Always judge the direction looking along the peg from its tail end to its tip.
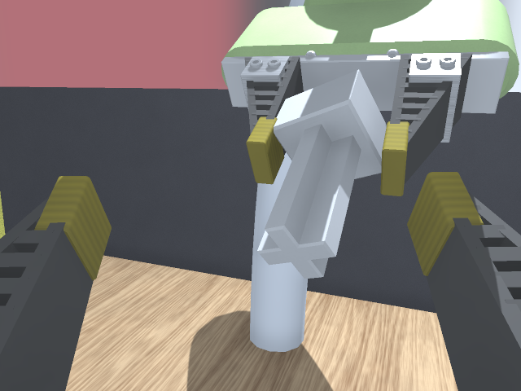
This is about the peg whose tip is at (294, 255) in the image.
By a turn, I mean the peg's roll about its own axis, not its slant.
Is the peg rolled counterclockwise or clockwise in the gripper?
clockwise
